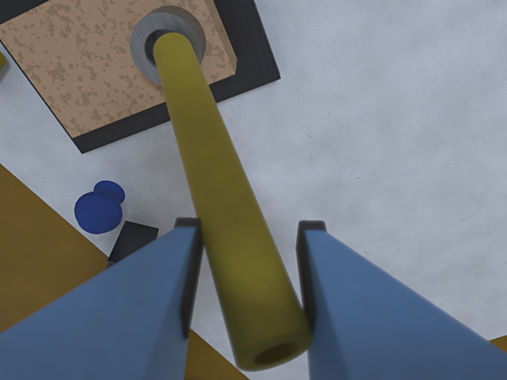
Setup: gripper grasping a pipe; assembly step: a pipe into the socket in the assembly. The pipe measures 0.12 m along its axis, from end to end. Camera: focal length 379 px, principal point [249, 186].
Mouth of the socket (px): [165, 51]
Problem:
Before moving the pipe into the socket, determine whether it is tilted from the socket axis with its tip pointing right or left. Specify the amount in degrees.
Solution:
18° left
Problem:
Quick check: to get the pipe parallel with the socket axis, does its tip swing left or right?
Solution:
Right
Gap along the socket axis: 3.0 mm
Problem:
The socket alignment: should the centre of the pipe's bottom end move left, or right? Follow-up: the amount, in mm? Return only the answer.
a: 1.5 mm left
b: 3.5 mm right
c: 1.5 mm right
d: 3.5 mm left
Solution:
d
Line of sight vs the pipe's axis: 27°
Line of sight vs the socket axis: 19°
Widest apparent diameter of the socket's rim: 42 px
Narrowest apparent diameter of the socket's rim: 37 px
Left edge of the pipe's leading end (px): [153, 54]
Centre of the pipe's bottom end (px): [173, 51]
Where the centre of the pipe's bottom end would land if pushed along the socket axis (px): [174, 49]
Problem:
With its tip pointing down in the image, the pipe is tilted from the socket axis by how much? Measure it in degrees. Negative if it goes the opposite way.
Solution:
-12
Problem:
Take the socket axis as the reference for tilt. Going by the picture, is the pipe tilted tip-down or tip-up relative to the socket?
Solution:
tip-up
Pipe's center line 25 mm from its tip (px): [184, 85]
